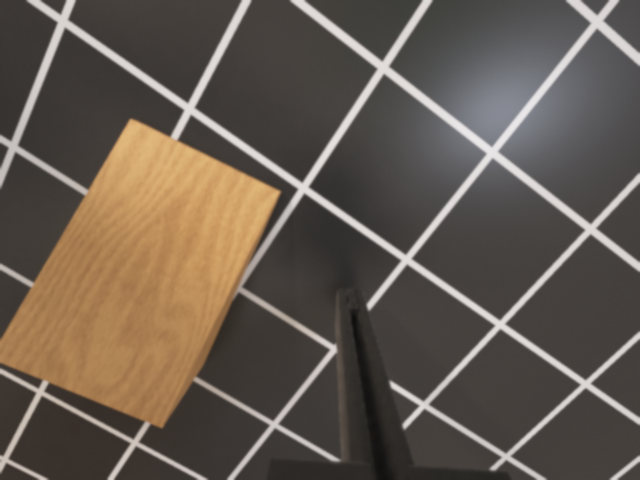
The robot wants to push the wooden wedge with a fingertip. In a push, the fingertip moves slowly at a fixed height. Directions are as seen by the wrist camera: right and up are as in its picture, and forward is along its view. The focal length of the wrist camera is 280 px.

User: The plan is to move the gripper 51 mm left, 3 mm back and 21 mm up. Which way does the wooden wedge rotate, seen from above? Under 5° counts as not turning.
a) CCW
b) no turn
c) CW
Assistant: a
